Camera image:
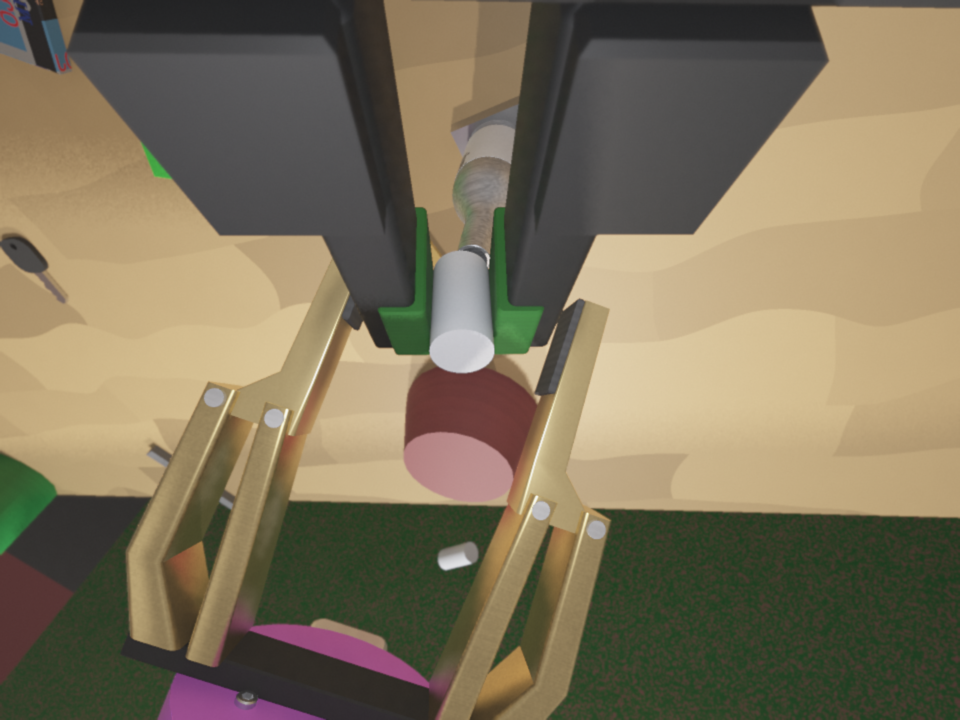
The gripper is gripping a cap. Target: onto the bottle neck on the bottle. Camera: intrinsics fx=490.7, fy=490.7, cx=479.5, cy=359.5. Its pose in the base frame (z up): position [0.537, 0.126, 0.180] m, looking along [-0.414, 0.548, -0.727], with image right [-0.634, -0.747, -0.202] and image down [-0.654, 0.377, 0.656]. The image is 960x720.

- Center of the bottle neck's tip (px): (473, 260)
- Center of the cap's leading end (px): (461, 272)
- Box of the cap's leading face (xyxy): [433, 250, 488, 293]
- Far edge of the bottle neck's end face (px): (469, 273)
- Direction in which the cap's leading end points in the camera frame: [-0.03, -0.75, 0.66]
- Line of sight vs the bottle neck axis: 39°
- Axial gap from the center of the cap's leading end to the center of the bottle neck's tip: 5.7 mm
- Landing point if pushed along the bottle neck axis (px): (464, 259)

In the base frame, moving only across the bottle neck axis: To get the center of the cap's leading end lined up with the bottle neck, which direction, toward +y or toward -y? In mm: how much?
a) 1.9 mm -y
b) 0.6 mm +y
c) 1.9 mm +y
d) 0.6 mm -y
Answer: a

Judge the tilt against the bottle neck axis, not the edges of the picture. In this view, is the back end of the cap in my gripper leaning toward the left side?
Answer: No

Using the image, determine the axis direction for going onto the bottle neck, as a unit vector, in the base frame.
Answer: [0.13, -0.04, -0.99]

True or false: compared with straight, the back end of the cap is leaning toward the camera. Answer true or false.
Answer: true

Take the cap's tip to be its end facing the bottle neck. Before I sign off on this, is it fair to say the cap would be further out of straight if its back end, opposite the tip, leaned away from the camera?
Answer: No

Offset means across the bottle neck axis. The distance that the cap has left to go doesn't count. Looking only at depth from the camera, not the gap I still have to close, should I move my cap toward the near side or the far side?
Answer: Toward the near side.

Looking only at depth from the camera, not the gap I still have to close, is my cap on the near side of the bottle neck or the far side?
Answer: It's on the far side.

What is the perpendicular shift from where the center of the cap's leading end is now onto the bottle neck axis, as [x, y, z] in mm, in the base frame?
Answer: [-1.5, -1.9, -0.1]
